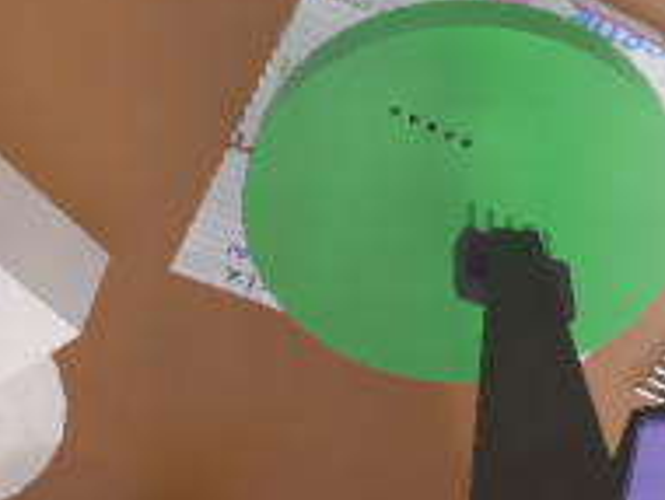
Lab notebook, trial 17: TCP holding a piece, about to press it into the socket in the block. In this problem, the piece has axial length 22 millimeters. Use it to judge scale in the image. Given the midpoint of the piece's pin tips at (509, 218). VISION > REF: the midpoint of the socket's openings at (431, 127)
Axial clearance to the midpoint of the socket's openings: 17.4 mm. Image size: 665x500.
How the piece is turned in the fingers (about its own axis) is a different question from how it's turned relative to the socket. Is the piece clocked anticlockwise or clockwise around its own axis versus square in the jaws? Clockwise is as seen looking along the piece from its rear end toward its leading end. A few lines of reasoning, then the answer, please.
Across its leading end, its midline runs from (467, 202) to (549, 234)
Square in the fingers, that would run from (463, 218) to (554, 219)
So it's rolled about 25° clockwise
Answer: clockwise

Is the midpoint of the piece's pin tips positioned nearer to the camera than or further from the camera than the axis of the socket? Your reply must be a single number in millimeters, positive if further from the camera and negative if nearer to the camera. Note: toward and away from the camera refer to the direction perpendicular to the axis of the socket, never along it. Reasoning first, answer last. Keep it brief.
Leading end at (509, 218), socket at (431, 127)
Gap along the axis ≈ 17.4 mm
Pushed straight in, it lands at (504, 159)
Its miss has a component of 34.7 px further from the camera
Scale that way ≈ 4.73 px/mm
Offset = 34.7 / 4.73 = 7.3 mm
Answer: 7.3

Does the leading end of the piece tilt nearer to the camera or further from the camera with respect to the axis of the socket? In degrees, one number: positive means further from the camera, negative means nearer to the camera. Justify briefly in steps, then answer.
Leading end at (509, 218)
10 mm back along its center line: (512, 257)
If it were straight, that would be at (512, 257)
The difference has a component of 0.0 px further from the camera
At about 4.85 px/mm, that's 0.0 / 4.85 = 0.0 mm
Its rear end leans asin(0.0 / 10) = 0° that way
Answer: 0

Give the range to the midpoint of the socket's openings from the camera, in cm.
18.7 cm
